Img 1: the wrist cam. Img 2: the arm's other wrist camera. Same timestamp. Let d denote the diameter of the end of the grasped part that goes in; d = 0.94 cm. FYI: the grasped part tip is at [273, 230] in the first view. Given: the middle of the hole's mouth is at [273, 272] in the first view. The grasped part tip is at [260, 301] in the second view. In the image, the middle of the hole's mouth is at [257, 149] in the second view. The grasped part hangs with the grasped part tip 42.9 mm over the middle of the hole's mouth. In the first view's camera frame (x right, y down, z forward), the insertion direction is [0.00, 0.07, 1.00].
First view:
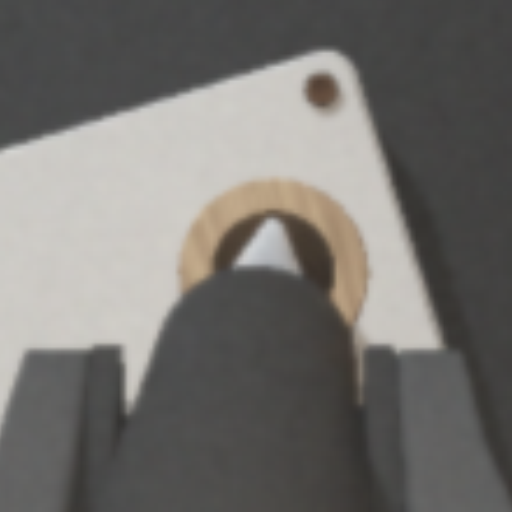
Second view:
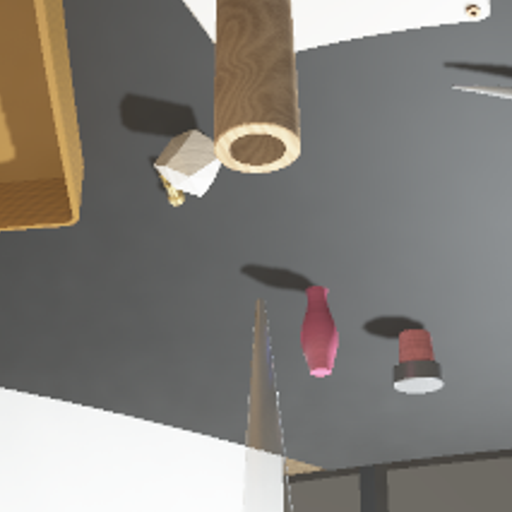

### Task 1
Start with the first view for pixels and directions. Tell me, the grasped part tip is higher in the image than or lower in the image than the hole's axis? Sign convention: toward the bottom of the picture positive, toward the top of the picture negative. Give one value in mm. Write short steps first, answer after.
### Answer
Tip at [273, 230], hole at [273, 272]
Gap along the axis ≈ 42.9 mm
Pushed straight in, it lands at [274, 286]
Its miss has a component of 14.0 px toward the bottom of the picture
Scale that way ≈ 9.34 px/mm
Offset = 14.0 / 9.34 = 1.5 mm
=> 1.5

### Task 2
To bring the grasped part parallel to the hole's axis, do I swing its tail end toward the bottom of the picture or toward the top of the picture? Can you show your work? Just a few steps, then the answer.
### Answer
Tip at [273, 230]
50 mm back along its center line: [257, 352]
If it were straight, that would be at [271, 121]
The difference has a component of 226.5 px toward the bottom of the picture
At about 15.61 px/mm, that's 226.5 / 15.61 = 14.5 mm
Its tail end leans asin(14.5 / 50) = 17° that way, so its tip points toward the top of the picture
=> Up

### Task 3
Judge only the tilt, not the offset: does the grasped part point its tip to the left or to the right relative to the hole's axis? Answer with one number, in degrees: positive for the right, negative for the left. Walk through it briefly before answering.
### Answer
Tip at [273, 230]
50 mm back along its center line: [257, 352]
If it were straight, that would be at [271, 121]
The difference has a component of 14.2 px to the left
At about 15.72 px/mm, that's 14.2 / 15.72 = 0.9 mm
Its tail end leans asin(0.9 / 50) = 1° that way, so its tip points to the right
=> 1
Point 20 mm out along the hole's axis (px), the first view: [272, 247]
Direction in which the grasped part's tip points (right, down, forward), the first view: [0.02, -0.22, 0.98]
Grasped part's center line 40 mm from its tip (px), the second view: [265, 463]
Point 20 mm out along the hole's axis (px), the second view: [259, 216]
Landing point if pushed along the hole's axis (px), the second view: [256, 146]
